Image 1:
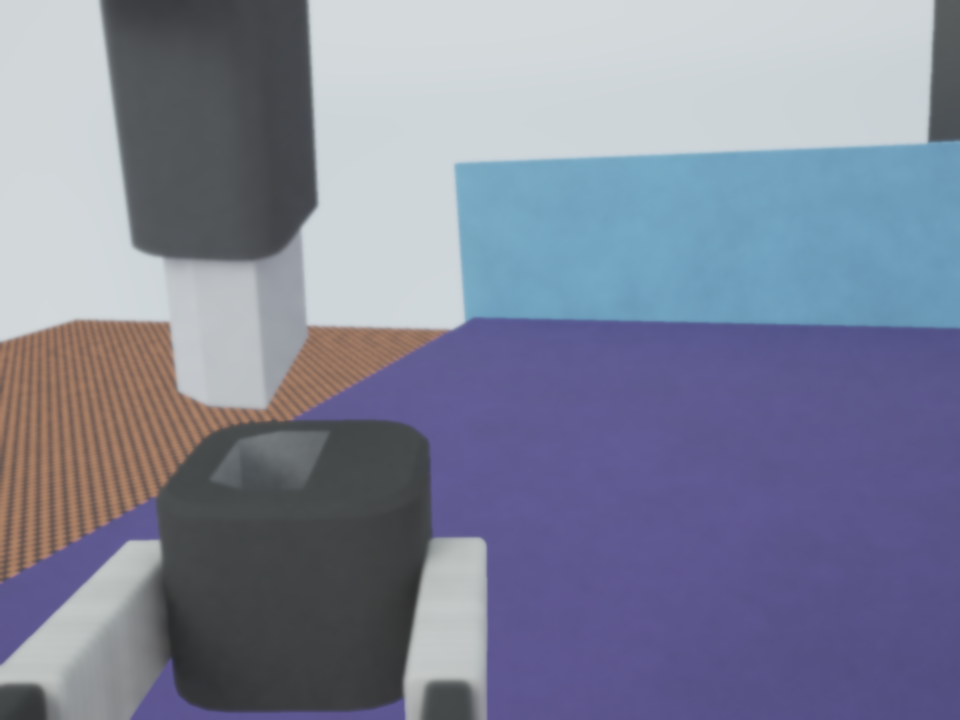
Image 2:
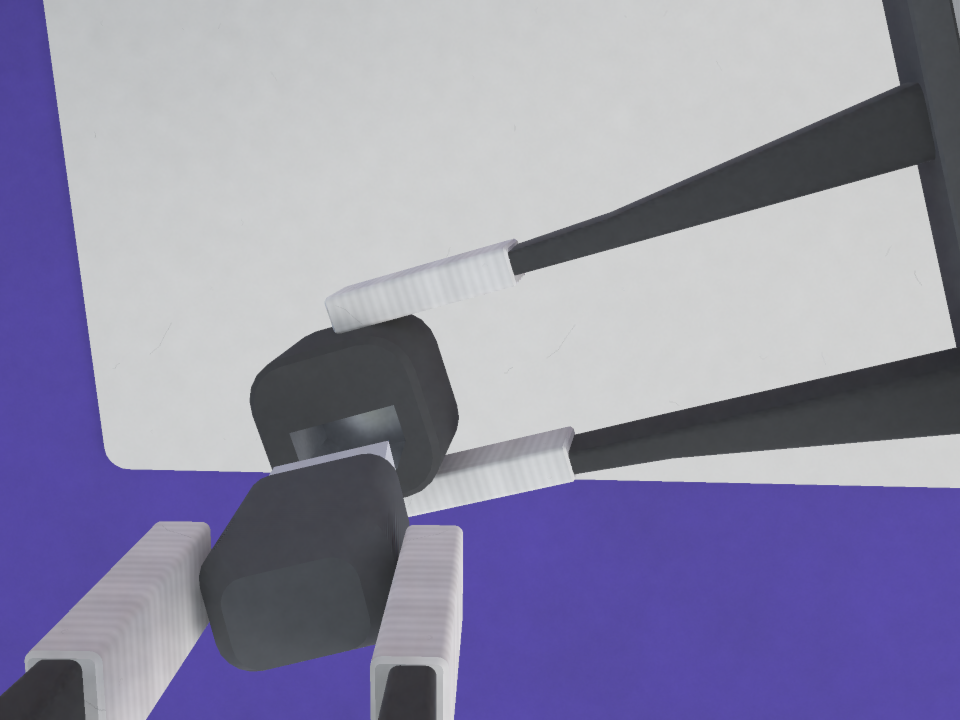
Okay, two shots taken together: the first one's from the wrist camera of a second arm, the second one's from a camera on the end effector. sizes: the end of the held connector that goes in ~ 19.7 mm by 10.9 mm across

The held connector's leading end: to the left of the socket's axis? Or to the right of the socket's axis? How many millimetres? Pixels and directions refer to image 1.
2 mm left

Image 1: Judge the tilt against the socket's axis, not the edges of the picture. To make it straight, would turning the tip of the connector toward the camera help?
Yes

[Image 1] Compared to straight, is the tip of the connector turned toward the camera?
No

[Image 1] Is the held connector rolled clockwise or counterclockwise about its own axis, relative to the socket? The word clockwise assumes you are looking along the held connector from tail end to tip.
clockwise

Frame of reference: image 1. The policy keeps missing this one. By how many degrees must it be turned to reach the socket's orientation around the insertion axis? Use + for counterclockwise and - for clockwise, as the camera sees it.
4°

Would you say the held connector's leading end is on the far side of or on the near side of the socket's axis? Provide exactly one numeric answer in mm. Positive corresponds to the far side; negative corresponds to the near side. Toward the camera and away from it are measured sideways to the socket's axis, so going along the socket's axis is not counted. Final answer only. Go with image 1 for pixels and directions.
1

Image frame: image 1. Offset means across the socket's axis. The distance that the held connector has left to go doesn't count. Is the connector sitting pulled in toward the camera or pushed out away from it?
Pushed out away from the camera, 1 mm.

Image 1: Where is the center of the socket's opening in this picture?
(271, 458)

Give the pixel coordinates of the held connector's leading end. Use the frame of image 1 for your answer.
(243, 369)

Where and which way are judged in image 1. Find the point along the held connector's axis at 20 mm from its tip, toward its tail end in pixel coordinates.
(229, 207)

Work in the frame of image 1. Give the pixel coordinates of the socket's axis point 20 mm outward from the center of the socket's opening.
(259, 298)

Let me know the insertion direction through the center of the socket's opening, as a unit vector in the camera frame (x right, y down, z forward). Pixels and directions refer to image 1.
[0.01, 0.97, 0.26]

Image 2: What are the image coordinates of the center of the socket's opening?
(351, 448)

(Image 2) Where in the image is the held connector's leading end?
(339, 484)

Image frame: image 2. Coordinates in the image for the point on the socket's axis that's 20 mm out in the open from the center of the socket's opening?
(321, 488)

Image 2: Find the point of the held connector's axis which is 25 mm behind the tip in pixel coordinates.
(323, 530)

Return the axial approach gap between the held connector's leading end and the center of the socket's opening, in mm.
11

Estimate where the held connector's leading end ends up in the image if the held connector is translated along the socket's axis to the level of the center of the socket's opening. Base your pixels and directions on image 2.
(355, 461)

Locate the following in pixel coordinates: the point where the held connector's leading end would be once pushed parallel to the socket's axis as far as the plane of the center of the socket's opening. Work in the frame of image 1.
(250, 458)

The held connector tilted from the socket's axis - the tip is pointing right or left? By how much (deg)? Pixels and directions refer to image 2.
9° left
